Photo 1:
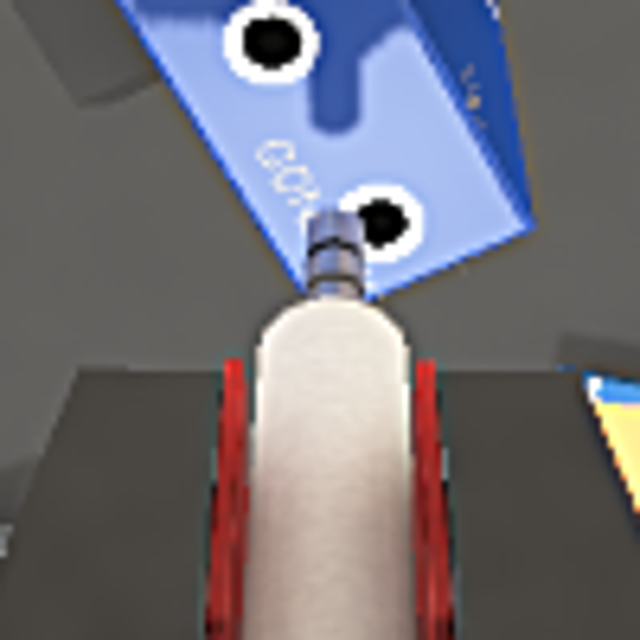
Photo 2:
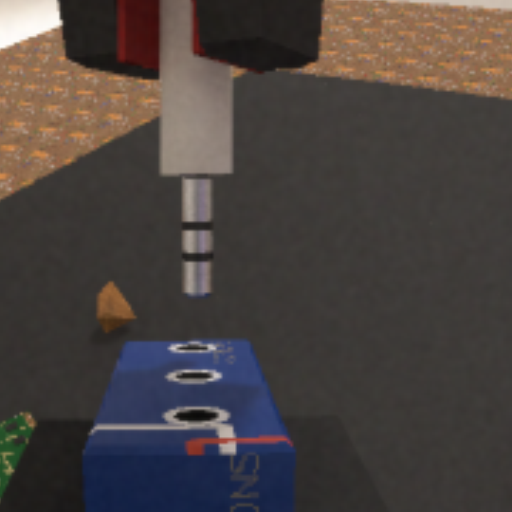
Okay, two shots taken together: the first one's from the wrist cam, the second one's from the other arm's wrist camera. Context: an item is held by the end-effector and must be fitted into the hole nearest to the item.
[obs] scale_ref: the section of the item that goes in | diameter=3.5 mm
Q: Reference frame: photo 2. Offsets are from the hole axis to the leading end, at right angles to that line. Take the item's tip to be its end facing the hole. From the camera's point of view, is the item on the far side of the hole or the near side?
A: The near side
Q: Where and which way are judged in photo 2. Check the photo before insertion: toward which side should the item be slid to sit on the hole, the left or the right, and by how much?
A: The left, 0.7 mm
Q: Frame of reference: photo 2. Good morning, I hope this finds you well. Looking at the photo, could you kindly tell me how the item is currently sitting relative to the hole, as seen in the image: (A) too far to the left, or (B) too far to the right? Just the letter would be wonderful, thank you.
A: B
